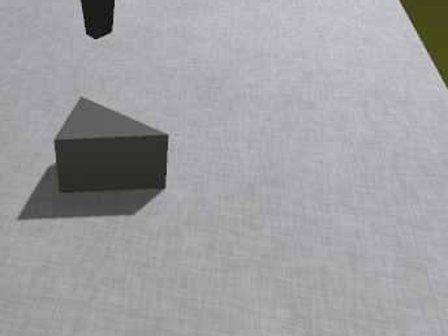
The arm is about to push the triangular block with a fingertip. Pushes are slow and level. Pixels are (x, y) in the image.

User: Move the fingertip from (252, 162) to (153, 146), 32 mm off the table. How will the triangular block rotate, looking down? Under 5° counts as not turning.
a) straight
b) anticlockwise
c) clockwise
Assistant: a

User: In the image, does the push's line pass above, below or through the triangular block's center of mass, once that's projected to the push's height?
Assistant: Through it

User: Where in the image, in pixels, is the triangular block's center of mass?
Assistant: (101, 149)

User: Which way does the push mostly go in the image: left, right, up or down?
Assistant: left
